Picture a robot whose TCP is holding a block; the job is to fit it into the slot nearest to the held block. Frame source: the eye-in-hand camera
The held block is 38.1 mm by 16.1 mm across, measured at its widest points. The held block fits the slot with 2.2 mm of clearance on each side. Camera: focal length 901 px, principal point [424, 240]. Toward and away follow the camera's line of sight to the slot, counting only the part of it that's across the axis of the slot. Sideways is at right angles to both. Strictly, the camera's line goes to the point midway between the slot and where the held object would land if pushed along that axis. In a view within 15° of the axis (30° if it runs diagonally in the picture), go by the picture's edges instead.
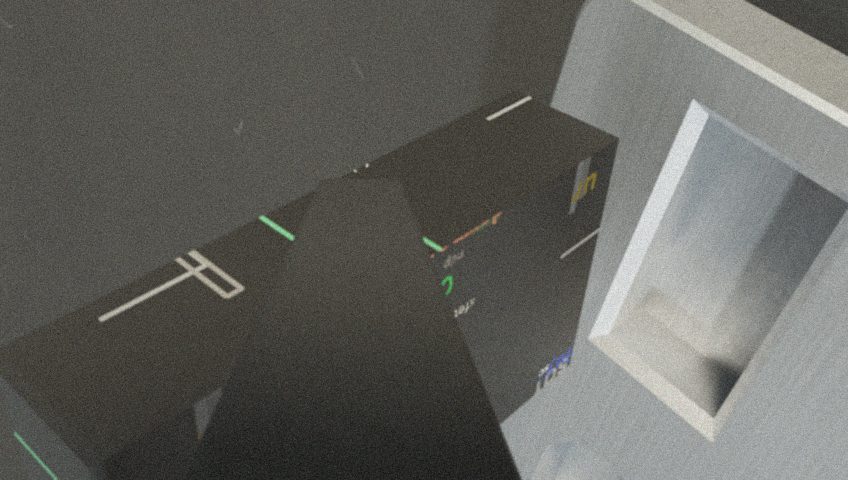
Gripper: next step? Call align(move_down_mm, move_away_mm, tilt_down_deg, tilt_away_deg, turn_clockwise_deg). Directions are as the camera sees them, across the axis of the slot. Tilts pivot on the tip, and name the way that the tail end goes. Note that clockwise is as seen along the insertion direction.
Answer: align(17.4, -6.7, -3, 1, 8)
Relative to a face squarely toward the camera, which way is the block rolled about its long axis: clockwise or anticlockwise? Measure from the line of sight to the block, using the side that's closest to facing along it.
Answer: anticlockwise
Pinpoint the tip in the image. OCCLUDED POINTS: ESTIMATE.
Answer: [547, 233]
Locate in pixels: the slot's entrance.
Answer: [703, 284]
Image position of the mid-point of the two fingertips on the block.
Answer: [357, 360]
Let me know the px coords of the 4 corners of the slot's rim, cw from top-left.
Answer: [700, 119], [842, 210], [706, 425], [601, 338]
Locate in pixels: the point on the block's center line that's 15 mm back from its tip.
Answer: [477, 280]
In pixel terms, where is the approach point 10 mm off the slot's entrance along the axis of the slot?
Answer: [662, 314]
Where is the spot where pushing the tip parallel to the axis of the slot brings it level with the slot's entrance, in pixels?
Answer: [602, 201]
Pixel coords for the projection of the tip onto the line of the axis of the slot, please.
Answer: [651, 323]
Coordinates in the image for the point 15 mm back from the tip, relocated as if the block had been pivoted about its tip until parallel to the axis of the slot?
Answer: [472, 276]
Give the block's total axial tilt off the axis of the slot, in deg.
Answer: 3.7°
